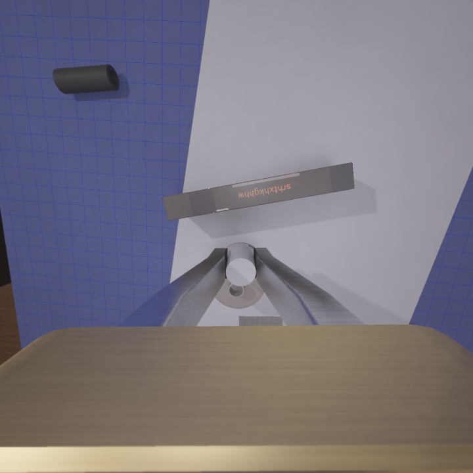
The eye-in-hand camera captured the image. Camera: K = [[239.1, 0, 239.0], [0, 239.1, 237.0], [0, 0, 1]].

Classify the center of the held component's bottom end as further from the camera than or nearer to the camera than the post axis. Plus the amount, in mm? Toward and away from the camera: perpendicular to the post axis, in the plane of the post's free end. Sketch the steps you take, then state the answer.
Leading end at (240, 256), post at (236, 290)
Gap along the axis ≈ 10.0 mm
Pushed straight on, it lands at (241, 252)
Its miss has a component of 38.0 px nearer to the camera
Scale that way ≈ 1.15 px/mm
Offset = 38.0 / 1.15 = 33.0 mm
So: nearer, 33.0 mm
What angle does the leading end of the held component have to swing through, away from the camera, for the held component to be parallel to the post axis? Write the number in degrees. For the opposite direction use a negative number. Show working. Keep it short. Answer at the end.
If it were straight, the held component would be seen about 17° from end-on
It's seen about 19° from end-on
Its rear end leans 19 - 17 = 2° further from the camera, so its leading end points nearer to the camera
So: 2
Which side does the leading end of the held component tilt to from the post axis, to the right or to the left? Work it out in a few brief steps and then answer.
Leading end at (240, 256)
30 mm back along its center line: (240, 271)
If it were straight, that would be at (237, 270)
The difference has a component of 3.4 px to the right
At about 1.56 px/mm, that's 3.4 / 1.56 = 2.2 mm
Its rear end leans asin(2.2 / 30) = 4° that way, so its leading end points to the left
So: left
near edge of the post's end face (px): (237, 282)
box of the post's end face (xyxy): [227, 282, 244, 297]
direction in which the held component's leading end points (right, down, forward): [0.00, -0.25, 0.97]
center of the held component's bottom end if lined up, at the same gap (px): (235, 295)
